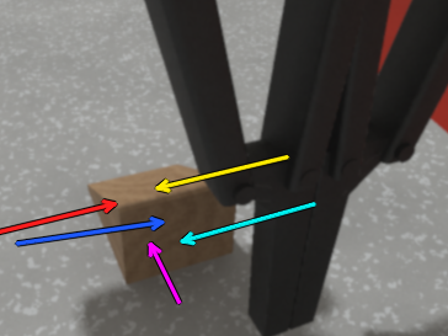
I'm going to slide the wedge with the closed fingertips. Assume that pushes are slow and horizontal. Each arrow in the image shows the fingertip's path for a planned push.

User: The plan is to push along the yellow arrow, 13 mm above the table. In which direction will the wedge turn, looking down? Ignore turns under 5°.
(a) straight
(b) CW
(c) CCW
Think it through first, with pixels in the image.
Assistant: The push goes from [287, 157] to [158, 188].
In the image, it goes mostly left.
The center of mass is at [161, 209].
The push's line passes above the center of mass.
Pushing left, above the center of mass, turns it counterclockwise.
Answer: c
